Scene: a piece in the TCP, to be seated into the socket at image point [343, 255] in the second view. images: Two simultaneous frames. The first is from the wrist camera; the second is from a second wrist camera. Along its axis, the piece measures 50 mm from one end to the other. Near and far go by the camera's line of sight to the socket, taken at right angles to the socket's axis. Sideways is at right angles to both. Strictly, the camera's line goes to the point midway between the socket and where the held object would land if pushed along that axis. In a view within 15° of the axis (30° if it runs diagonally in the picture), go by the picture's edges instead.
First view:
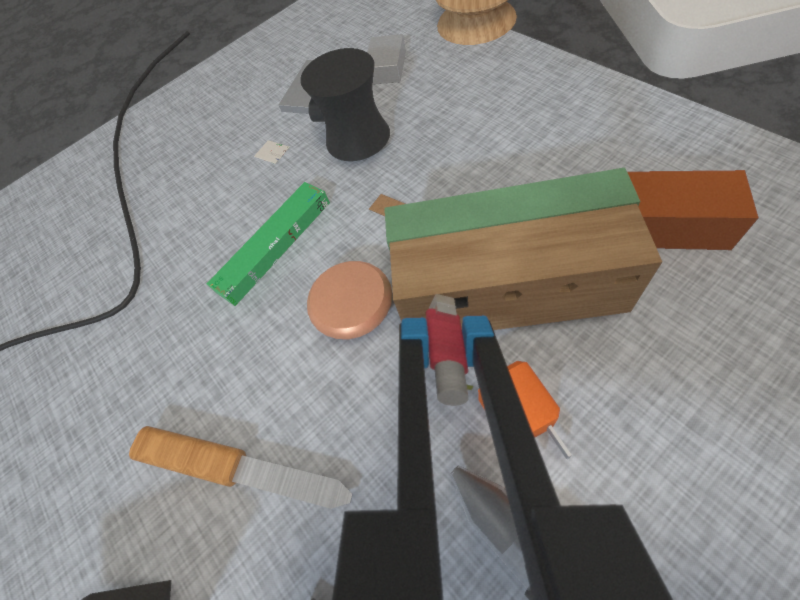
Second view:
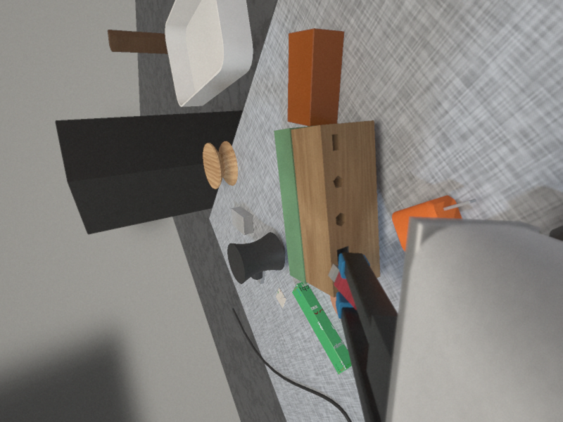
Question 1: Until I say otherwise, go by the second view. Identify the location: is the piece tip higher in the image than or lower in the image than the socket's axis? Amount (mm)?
lower, 11.8 mm
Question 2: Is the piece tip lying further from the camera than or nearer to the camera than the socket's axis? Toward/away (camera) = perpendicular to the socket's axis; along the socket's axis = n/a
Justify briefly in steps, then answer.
The second view: tip at (335, 271), socket at (343, 255)
The first view: tip at (441, 302), socket at (456, 303)
Let g be the gap along the axis, d the offset away from the second view's camera, and s the offset downward in the second view
s ≈ 11.8 mm
In the second view it looks -0.9 mm out along the axis: 0.72 g + 0.7 d - 0.03 s = -0.9
In the first view it looks -6.5 mm across the axis (right is positive): -0.57 d - 0.82 s = -6.5
Solving: g = 4.7 mm, d = -5.6 mm
Answer: nearer
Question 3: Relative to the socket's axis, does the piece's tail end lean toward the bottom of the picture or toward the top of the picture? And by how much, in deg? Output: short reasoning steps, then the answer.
Tip at (335, 271)
10 mm back along its center line: (342, 277)
If it were straight, that would be at (346, 276)
The difference has a component of 2.9 px toward the bottom of the picture
At about 1.62 px/mm, that's 2.9 / 1.62 = 1.8 mm
Its tail end leans asin(1.8 / 10) = 10° that way, so its tip points toward the top of the picture
Answer: down, 10 deg
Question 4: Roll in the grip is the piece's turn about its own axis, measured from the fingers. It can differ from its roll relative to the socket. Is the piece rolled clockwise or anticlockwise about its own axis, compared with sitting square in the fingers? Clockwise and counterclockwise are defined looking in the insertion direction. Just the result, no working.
clockwise
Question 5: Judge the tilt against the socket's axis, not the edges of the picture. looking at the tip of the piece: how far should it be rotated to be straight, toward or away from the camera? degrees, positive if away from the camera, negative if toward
-16°
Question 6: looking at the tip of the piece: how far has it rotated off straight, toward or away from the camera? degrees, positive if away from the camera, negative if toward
+16°
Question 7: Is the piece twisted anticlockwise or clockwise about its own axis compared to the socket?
clockwise
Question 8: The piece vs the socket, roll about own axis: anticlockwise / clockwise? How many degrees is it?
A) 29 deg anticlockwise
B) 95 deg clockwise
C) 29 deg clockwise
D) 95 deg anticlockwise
C
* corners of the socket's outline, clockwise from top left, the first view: (445, 299), (466, 296), (467, 306), (447, 309)
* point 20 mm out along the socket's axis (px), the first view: (462, 343)
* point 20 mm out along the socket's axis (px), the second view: (365, 263)
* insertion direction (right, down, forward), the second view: [-0.52, -0.14, 0.84]
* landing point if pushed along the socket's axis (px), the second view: (331, 269)
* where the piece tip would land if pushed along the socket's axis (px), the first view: (440, 293)
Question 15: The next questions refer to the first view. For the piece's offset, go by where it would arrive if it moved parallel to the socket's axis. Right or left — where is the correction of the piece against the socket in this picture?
Right
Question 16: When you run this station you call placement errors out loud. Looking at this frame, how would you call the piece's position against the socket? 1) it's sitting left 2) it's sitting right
1
